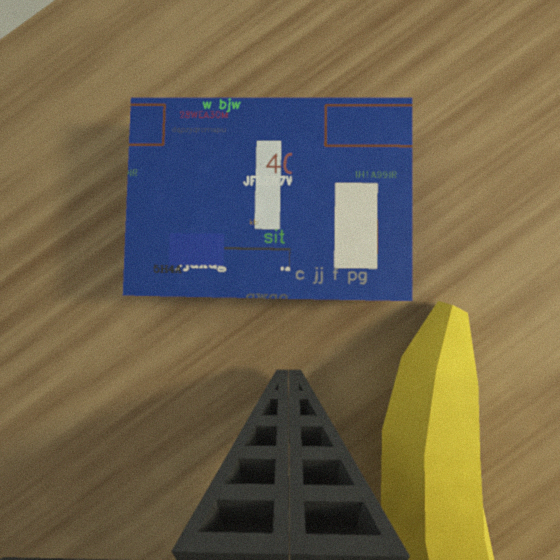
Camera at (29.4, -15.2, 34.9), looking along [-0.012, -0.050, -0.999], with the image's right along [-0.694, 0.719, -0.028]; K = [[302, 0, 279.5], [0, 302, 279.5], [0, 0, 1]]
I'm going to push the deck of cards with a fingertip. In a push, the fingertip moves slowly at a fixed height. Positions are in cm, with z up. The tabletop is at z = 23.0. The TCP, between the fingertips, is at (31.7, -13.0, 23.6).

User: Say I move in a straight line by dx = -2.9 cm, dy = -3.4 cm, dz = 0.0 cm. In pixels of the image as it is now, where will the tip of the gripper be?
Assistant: (276, 260)

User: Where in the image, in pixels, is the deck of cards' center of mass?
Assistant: (269, 204)

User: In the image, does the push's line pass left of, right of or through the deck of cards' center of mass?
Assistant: Through it

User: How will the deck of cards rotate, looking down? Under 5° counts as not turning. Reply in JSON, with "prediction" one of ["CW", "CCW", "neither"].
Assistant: {"prediction": "neither"}

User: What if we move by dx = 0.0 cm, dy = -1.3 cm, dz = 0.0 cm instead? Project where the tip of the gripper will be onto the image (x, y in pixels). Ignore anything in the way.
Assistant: (264, 357)

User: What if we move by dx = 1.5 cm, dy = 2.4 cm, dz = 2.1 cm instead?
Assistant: (311, 498)
